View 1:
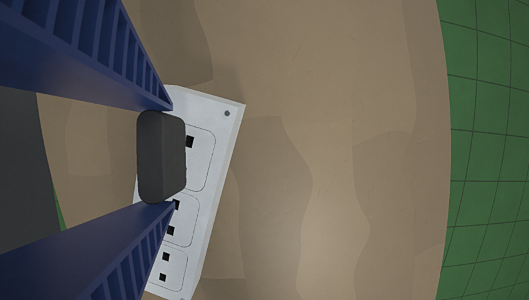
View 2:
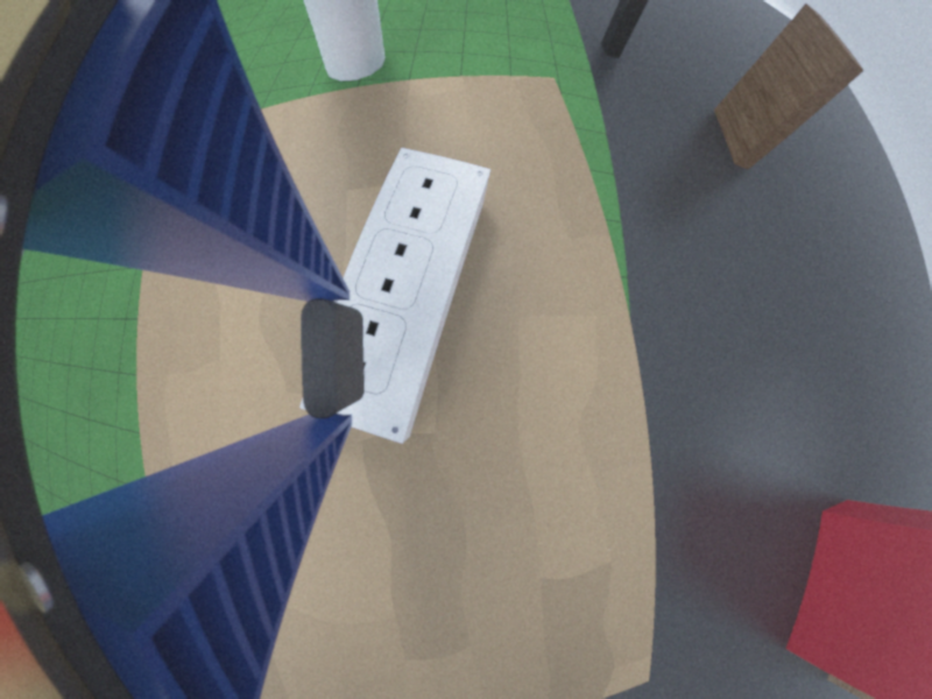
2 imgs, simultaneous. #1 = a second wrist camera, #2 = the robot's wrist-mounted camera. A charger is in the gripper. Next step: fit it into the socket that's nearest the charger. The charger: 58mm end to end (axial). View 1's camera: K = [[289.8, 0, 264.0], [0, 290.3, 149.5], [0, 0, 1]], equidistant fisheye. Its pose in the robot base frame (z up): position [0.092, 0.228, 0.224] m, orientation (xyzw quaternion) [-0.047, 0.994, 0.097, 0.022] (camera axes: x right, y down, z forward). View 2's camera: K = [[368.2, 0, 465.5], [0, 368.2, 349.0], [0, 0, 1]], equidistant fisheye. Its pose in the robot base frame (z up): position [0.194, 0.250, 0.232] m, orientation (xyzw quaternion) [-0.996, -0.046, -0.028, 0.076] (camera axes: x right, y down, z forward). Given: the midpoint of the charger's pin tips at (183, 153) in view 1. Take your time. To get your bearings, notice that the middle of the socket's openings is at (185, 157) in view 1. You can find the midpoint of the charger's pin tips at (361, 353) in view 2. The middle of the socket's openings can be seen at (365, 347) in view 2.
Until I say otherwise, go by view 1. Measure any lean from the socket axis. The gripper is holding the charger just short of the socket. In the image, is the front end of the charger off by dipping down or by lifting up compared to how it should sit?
down

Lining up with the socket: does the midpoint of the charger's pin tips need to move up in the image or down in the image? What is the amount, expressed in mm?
4.0 mm down

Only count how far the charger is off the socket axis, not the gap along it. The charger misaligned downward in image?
No

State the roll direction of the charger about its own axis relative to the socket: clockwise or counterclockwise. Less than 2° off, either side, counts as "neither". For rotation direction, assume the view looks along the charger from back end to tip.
counterclockwise

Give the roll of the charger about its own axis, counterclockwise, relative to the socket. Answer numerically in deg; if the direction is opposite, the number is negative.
+17

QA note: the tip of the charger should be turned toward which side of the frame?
Right

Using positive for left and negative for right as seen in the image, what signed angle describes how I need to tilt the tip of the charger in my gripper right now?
-3°
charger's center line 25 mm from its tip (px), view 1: (171, 154)
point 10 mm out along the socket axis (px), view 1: (180, 160)
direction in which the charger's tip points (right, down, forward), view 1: [-0.01, -0.02, 1.00]
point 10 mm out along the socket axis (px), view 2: (361, 344)
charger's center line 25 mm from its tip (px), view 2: (345, 355)
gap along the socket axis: 6.6 mm
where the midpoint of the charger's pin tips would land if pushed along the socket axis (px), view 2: (363, 355)
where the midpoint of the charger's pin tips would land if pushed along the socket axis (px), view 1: (186, 151)
